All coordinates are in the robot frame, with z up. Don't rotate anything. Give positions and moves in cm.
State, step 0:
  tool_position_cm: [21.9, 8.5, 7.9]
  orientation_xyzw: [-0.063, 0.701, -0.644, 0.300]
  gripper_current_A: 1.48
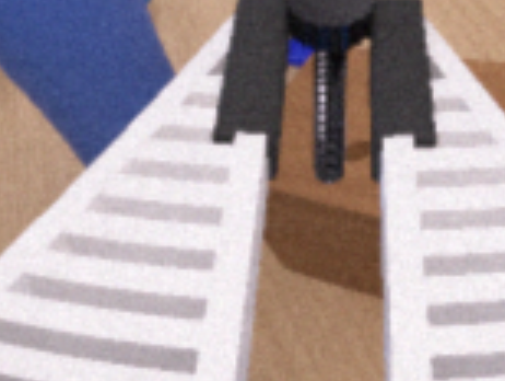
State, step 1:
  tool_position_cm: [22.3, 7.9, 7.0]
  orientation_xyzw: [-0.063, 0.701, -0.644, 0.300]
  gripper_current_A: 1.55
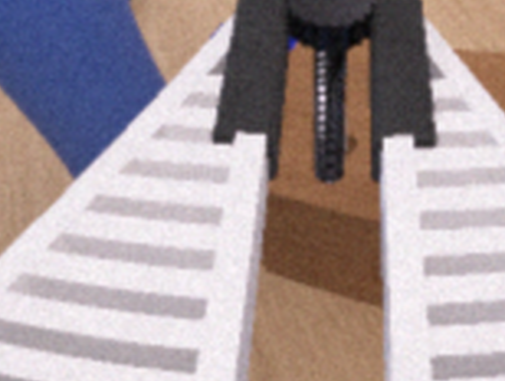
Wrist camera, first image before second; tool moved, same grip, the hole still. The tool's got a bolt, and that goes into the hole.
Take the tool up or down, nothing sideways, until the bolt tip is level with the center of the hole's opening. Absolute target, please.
[22.3, 7.9, 6.5]
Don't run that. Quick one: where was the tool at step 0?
[21.9, 8.5, 7.9]
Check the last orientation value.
[-0.063, 0.701, -0.644, 0.300]
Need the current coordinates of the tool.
[22.3, 7.9, 7.0]
